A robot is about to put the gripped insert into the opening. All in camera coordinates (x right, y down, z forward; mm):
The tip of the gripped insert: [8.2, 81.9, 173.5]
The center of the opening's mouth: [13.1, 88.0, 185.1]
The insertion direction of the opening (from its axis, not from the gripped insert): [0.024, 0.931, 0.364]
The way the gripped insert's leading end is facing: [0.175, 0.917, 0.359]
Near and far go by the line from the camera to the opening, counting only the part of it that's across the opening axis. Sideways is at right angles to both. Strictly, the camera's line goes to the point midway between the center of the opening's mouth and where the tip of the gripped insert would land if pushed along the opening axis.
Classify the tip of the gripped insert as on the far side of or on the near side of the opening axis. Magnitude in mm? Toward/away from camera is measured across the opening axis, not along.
near side, 8.8 mm
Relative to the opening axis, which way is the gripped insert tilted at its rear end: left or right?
left
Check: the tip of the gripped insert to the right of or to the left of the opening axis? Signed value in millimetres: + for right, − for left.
-4.2
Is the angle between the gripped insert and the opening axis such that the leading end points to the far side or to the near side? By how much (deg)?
far side, 1 degree
